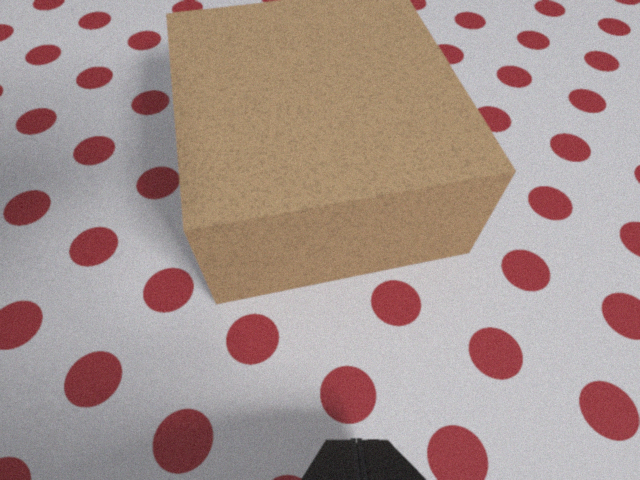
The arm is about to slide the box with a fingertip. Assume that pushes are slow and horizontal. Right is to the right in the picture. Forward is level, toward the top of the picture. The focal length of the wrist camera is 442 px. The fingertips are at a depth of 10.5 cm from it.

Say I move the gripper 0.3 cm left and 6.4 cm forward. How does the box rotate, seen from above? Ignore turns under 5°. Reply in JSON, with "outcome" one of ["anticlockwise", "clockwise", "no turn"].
{"outcome": "no turn"}

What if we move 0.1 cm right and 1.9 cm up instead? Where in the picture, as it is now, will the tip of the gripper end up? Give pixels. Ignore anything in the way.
(368, 433)
